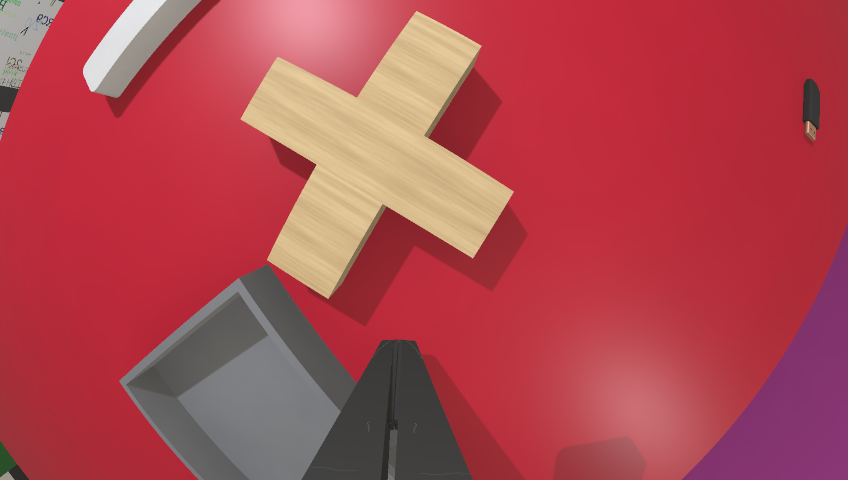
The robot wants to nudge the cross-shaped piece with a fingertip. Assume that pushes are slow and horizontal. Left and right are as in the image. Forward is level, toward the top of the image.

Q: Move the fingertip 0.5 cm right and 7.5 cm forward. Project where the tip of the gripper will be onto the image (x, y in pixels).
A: [409, 161]

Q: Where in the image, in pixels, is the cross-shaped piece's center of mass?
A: [373, 153]

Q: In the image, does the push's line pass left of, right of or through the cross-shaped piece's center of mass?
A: Right of it

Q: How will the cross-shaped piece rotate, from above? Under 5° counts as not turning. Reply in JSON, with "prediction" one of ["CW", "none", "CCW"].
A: {"prediction": "CCW"}
